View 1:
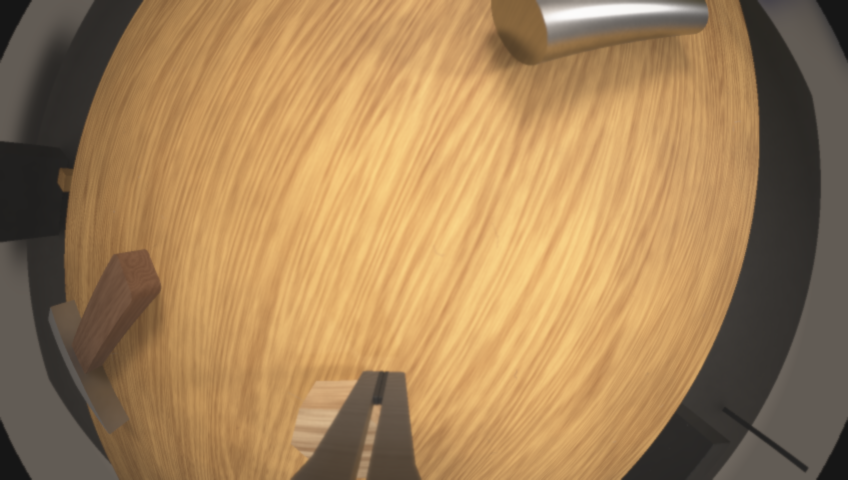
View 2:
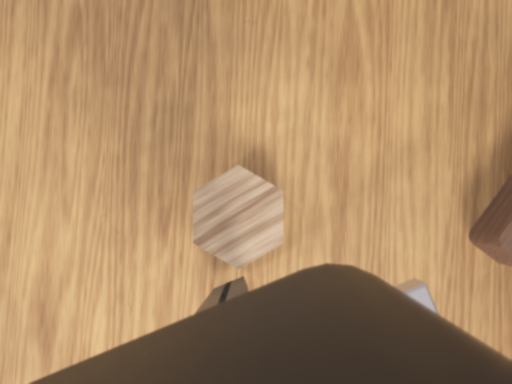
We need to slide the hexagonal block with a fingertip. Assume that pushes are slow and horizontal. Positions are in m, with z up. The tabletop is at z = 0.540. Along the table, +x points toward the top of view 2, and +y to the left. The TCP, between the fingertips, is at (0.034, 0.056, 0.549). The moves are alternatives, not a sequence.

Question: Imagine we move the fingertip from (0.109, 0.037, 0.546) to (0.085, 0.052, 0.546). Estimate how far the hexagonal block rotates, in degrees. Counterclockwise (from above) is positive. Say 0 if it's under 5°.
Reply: 25

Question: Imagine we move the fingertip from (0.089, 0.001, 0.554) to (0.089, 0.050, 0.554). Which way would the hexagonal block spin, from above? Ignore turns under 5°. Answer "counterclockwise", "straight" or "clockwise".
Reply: counterclockwise

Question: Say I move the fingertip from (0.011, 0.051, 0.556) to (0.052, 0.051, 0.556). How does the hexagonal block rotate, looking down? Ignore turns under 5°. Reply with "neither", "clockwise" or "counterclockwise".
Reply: neither
